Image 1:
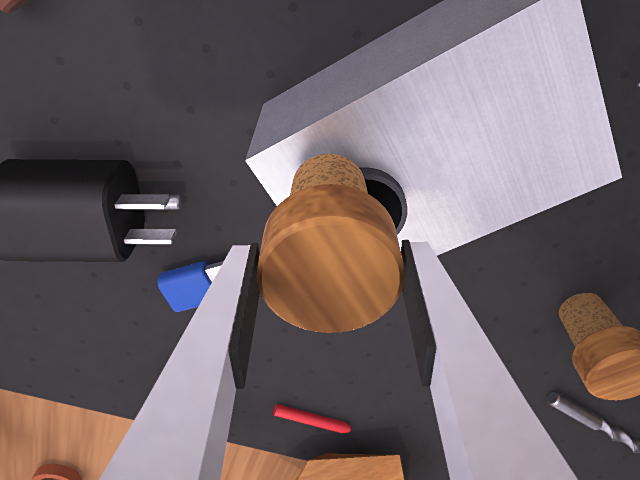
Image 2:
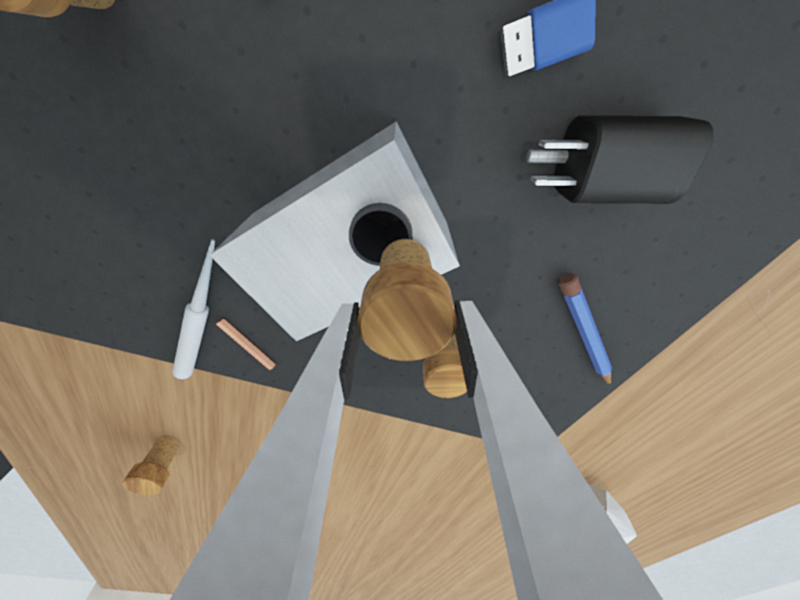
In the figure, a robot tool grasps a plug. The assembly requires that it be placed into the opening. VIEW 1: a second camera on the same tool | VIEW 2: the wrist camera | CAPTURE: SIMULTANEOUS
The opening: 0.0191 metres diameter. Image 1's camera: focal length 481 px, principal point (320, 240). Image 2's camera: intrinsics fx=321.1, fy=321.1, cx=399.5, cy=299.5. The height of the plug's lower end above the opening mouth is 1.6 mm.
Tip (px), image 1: (328, 187)
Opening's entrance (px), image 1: (363, 214)
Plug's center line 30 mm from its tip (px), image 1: (330, 264)
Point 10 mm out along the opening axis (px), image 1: (366, 236)
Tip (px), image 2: (405, 261)
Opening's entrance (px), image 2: (380, 238)
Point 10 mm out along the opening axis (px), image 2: (378, 251)
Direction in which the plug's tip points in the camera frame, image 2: [0.00, -0.58, 0.81]
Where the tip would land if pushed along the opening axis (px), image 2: (405, 259)
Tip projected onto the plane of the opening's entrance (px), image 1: (328, 184)

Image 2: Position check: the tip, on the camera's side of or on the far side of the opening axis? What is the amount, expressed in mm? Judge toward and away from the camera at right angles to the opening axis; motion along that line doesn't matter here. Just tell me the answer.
Far side, 8 mm
